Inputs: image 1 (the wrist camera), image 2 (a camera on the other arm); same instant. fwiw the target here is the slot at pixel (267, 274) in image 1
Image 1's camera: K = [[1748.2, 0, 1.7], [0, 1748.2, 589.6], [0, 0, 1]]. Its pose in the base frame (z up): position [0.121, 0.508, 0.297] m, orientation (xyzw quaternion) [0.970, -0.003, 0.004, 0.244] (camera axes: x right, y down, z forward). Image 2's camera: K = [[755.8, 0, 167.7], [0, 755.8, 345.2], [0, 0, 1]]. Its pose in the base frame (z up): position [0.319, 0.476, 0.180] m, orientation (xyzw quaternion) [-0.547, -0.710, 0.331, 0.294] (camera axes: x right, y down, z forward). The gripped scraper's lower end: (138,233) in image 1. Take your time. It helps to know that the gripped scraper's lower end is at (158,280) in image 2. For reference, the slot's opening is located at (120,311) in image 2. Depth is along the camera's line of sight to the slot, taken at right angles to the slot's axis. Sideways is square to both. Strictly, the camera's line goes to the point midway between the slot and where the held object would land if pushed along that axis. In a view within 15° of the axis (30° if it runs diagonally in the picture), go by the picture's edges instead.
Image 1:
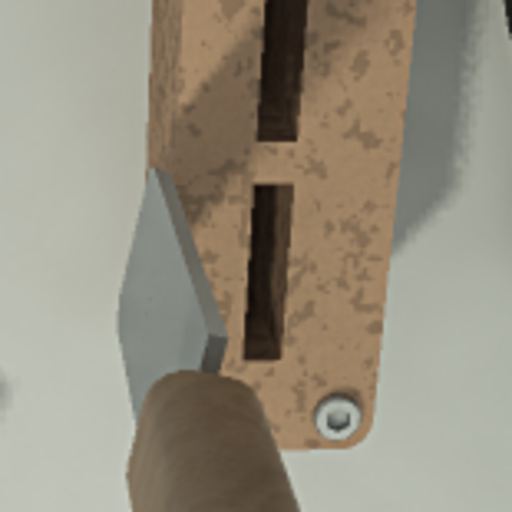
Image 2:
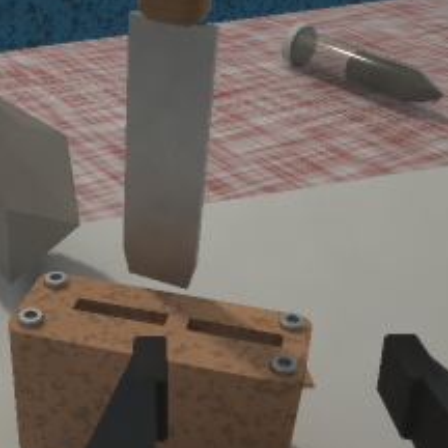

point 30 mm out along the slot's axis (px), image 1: (302,351)
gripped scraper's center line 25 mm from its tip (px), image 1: (153,292)
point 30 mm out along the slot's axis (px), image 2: (122,210)
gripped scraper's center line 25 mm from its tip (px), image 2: (163,199)
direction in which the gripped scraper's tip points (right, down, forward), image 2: [-0.06, 0.79, 0.61]
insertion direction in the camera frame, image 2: [-0.06, 0.79, 0.61]
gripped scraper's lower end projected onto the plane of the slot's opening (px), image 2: (158,280)
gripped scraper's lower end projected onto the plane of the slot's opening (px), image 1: (138,233)
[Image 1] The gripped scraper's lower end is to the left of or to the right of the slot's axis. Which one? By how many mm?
left, 15 mm
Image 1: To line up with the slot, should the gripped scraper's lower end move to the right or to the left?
right
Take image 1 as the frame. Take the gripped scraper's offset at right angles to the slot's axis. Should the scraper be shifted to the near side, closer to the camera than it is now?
No
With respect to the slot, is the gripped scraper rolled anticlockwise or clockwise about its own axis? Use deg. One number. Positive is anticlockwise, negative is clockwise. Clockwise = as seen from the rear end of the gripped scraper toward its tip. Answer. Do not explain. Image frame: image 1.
-11.5
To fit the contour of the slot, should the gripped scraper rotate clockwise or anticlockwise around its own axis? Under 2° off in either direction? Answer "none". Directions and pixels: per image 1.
anticlockwise
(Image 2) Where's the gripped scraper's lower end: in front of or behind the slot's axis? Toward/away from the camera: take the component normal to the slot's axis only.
behind
